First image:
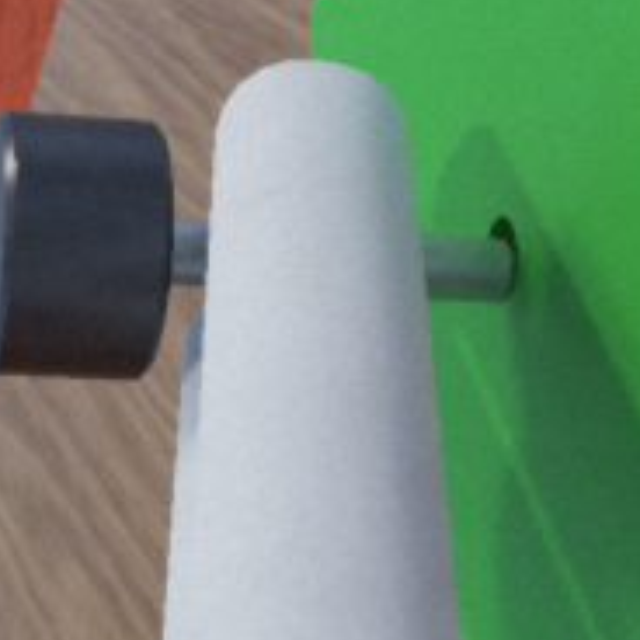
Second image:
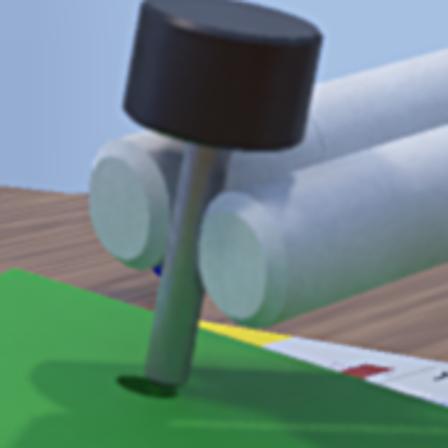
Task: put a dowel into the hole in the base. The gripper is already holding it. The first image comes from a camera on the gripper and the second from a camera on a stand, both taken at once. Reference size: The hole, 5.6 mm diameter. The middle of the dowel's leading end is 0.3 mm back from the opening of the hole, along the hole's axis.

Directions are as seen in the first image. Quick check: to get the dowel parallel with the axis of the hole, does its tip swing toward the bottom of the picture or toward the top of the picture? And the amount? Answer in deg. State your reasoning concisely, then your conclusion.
Tip at (510, 272)
30 mm back along its center line: (38, 244)
If it were straight, that would be at (43, 267)
The difference has a component of 22.7 px toward the top of the picture
At about 16.61 px/mm, that's 22.7 / 16.61 = 1.4 mm
Its tail end leans asin(1.4 / 30) = 3° that way, so its tip points toward the bottom of the picture
=> up, 3°
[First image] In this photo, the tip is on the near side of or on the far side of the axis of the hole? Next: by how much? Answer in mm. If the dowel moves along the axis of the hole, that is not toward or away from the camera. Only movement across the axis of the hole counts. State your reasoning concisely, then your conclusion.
The first image: tip at (510, 272), hole at (501, 259)
The second image: tip at (165, 382), hole at (146, 386)
Let g be the gap along the axis, d the offset away from the first image's camera, and s the offset downward in the first image
s ≈ 0.8 mm
In the first image it looks -0.6 mm out along the axis: 0.93 g + 0.37 d = -0.6
In the second image it looks 0.8 mm out along the axis: 0.96 g - 0.27 d - 0.09 s = 0.8
Solving: g = 0.3 mm, d = -2.3 mm
=> near side, 2.3 mm
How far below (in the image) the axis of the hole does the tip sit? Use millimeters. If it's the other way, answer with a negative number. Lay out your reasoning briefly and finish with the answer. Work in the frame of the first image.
Tip at (510, 272), hole at (501, 259)
Gap along the axis ≈ 0.3 mm
Pushed straight in, it lands at (514, 272)
Its miss has a component of 12.8 px toward the bottom of the picture
Scale that way ≈ 15.79 px/mm
Offset = 12.8 / 15.79 = 0.8 mm
=> 0.8
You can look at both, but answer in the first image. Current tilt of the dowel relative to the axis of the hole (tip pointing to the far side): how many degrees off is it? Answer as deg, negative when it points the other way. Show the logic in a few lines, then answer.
Tip at (510, 272)
30 mm back along its center line: (38, 244)
If it were straight, that would be at (43, 267)
The difference has a component of 7.2 px to the far side
At about 3.57 px/mm, that's 7.2 / 3.57 = 2.0 mm
Its tail end leans asin(2.0 / 30) = 4° that way, so its tip points to the near side
=> -4
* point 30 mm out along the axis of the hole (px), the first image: (40, 253)
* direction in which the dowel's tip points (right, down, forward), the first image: [0.97, 0.06, 0.23]
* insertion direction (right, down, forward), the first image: [0.96, 0.02, 0.29]
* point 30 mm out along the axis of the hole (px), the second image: (231, 53)
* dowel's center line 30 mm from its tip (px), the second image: (226, 50)
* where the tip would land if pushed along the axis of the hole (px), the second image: (164, 385)
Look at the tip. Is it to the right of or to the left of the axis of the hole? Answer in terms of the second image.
right
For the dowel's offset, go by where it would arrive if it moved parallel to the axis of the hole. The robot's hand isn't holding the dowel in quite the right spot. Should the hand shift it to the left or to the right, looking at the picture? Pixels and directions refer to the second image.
It should shift it to the left.
